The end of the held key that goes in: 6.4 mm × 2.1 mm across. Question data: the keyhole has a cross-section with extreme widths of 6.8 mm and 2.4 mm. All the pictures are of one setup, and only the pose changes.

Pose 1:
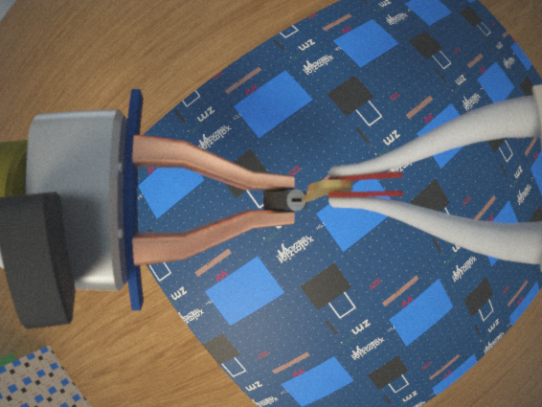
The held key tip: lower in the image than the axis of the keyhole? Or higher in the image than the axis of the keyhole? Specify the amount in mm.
0.2 mm higher
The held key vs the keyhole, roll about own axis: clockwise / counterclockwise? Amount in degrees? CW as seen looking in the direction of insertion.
1° clockwise
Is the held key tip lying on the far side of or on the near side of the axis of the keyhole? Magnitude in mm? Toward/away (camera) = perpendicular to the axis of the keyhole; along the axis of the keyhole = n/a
6.0 mm to the far side
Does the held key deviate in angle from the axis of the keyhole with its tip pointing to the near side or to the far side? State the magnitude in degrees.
14° to the far side
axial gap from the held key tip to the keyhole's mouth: 0.5 mm

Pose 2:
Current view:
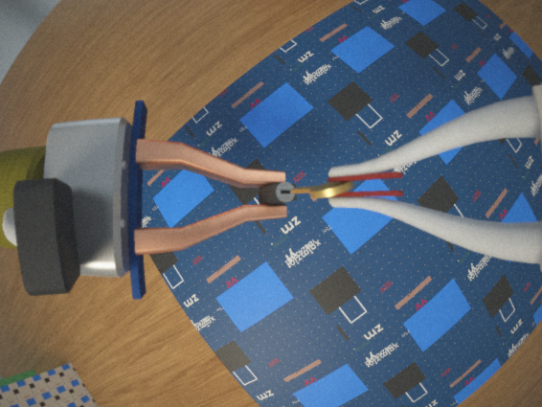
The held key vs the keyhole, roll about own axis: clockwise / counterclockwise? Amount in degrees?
18° counterclockwise
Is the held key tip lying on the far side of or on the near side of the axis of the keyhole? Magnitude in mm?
1.4 mm to the far side
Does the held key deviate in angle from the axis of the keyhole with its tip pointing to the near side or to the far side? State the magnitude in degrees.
4° to the near side
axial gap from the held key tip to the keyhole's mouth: 8.6 mm

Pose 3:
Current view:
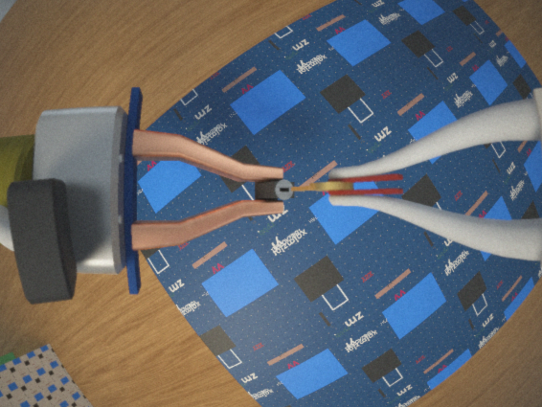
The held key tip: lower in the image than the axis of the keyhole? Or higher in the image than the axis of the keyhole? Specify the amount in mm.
0.0 mm
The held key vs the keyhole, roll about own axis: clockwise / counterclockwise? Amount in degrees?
0°
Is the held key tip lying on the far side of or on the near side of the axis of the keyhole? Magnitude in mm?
0.0 mm
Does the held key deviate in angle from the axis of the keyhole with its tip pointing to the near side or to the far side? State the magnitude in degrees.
0°
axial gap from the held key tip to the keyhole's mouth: 11.2 mm

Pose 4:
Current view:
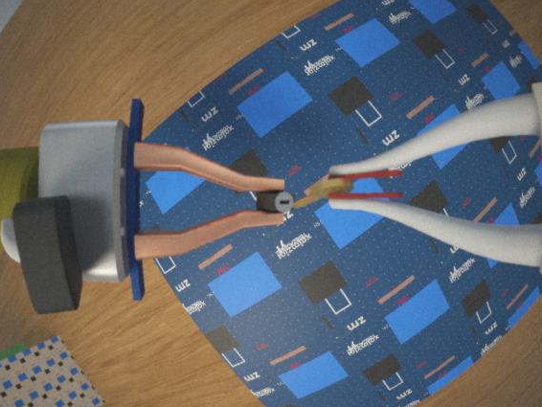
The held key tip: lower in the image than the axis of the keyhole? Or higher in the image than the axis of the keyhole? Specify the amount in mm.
1.7 mm lower
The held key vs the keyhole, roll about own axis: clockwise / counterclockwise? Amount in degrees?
0°
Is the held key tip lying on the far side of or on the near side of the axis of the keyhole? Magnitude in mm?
1.5 mm to the far side
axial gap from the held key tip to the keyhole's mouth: 12.3 mm

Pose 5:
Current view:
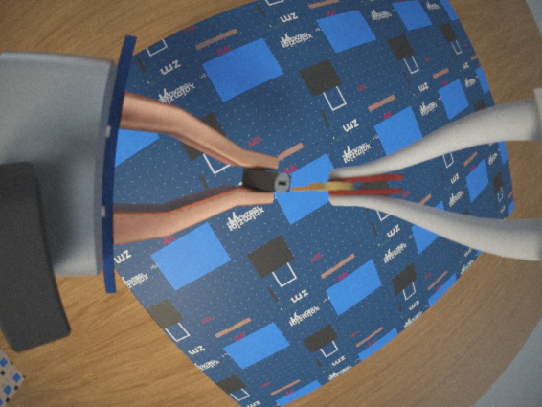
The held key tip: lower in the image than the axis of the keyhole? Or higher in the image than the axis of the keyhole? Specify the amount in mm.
1.7 mm lower
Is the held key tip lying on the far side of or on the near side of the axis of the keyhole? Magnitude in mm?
1.8 mm to the far side
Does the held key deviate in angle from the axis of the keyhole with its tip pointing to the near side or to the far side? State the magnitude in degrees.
20° to the far side
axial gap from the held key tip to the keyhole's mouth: 8.0 mm

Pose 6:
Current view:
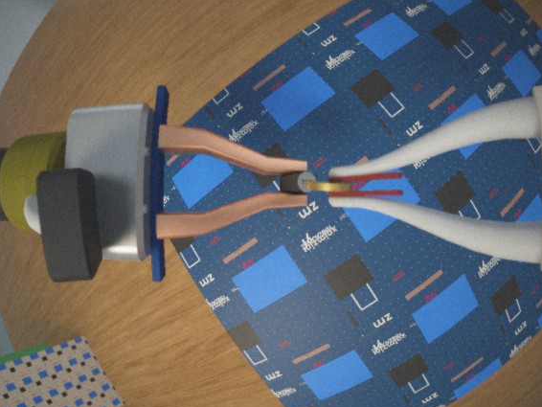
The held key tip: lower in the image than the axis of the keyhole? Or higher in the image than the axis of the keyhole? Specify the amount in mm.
0.2 mm lower
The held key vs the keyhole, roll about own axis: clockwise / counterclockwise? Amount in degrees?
0°
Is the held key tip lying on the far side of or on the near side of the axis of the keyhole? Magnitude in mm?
2.4 mm to the near side
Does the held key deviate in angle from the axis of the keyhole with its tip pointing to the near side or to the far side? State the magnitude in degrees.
7° to the far side
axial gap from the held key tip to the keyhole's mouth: 5.2 mm

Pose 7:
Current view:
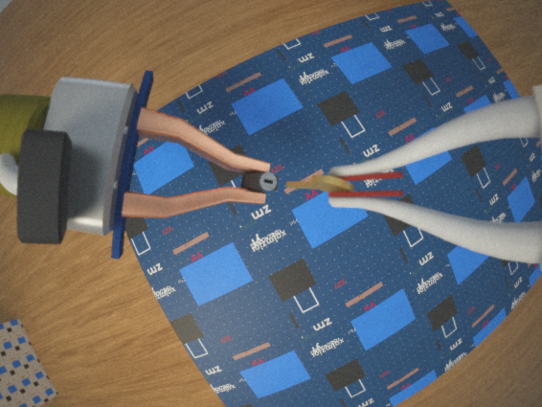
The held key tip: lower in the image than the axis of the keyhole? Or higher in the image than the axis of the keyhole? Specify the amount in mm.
3.1 mm lower
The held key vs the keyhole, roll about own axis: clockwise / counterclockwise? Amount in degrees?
9° clockwise
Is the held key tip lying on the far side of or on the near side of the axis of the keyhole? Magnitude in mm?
2.4 mm to the near side
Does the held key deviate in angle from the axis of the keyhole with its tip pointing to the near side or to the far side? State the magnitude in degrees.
4° to the near side
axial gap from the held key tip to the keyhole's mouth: 28.4 mm
